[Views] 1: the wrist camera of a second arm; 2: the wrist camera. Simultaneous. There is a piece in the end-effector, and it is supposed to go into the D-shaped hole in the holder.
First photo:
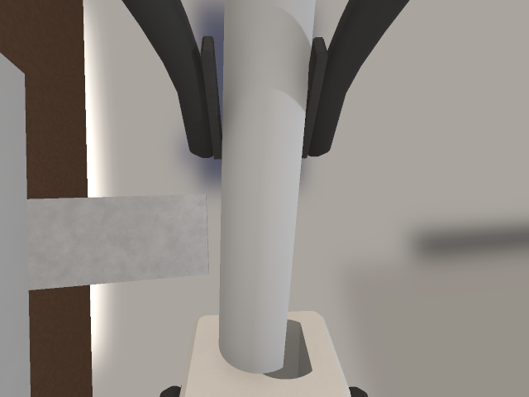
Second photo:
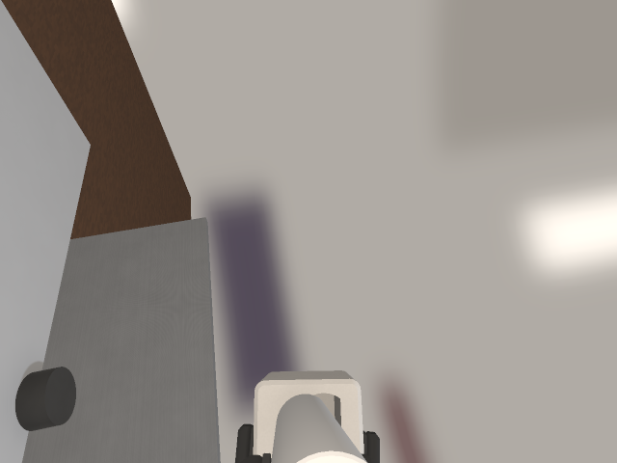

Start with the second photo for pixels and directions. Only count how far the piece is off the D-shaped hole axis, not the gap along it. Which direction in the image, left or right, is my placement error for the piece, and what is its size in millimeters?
Left, 8 mm
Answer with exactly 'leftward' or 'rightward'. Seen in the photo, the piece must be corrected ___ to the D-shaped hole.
rightward
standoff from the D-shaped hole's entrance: 1 mm
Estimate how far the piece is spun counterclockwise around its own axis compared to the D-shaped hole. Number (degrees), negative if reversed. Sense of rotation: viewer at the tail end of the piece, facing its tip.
-1
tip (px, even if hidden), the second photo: [304, 424]
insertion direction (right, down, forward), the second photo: [0.00, 0.27, 0.96]
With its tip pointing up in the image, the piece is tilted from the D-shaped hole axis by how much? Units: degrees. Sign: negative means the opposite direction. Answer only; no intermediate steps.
-2
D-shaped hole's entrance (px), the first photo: [283, 345]
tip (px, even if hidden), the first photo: [257, 344]
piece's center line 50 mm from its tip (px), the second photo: [313, 459]
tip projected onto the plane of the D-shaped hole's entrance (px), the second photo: [304, 424]
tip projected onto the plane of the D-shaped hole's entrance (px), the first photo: [257, 346]
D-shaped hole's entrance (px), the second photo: [324, 424]
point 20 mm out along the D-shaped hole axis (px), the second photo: [326, 437]
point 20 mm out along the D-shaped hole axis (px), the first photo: [284, 288]
